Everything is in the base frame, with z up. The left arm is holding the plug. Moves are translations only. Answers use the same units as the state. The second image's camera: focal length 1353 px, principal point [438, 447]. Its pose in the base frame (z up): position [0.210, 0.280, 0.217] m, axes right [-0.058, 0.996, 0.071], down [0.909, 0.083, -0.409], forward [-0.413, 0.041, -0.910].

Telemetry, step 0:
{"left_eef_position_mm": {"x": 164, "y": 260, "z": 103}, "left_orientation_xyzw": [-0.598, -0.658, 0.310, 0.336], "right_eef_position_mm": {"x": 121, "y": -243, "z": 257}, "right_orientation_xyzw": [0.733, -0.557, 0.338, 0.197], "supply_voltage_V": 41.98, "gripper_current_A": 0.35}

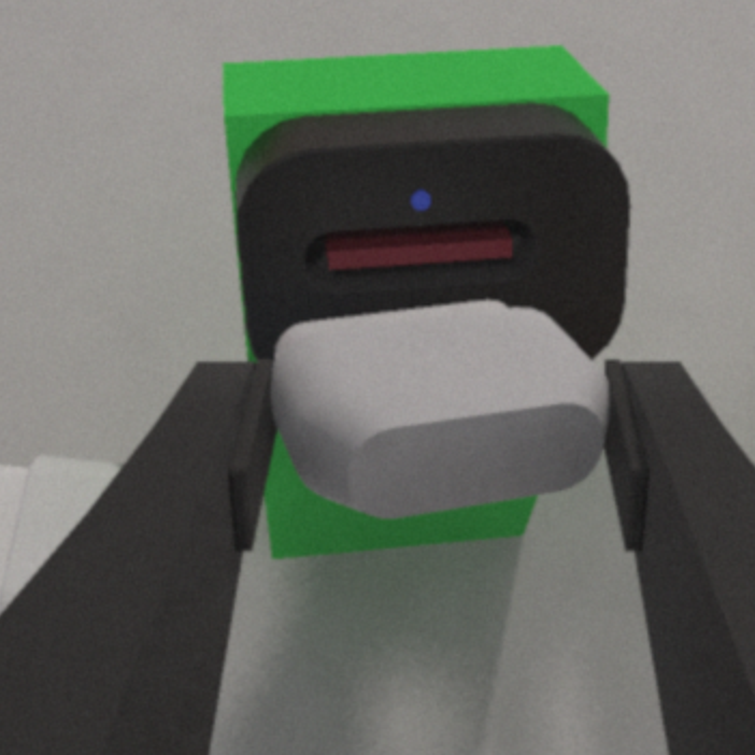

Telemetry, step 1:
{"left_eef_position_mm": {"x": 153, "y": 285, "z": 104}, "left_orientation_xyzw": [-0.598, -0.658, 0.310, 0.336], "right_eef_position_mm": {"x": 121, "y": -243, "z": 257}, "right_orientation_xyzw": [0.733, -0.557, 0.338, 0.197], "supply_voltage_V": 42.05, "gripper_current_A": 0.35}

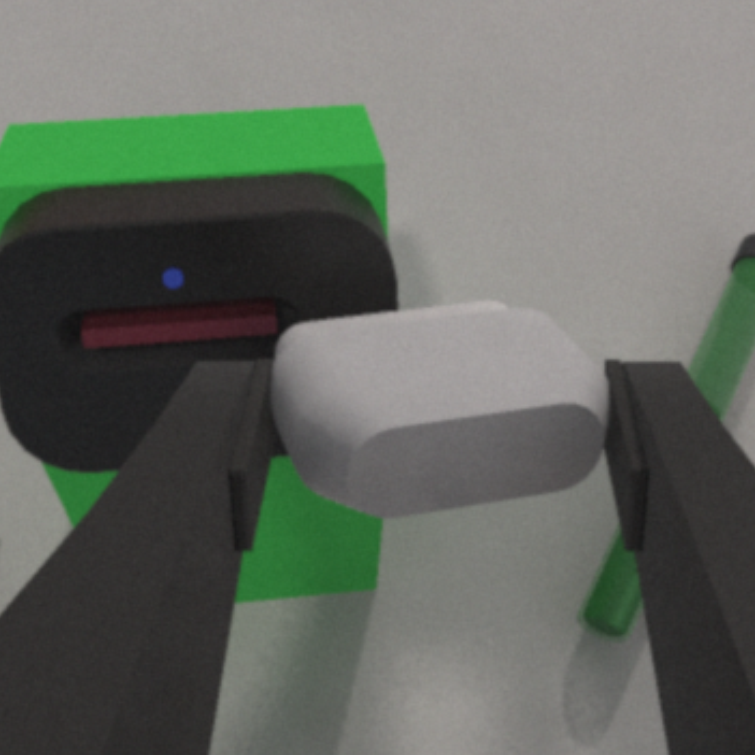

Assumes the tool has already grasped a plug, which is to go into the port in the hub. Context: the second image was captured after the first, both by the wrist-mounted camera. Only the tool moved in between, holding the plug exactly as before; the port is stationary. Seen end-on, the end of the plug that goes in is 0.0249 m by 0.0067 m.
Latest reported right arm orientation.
[0.733, -0.557, 0.338, 0.197]
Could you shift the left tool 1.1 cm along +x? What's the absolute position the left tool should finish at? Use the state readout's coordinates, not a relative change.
{"x": 164, "y": 285, "z": 104}
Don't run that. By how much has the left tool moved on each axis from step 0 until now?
{"x": -11, "y": 25, "z": 1}
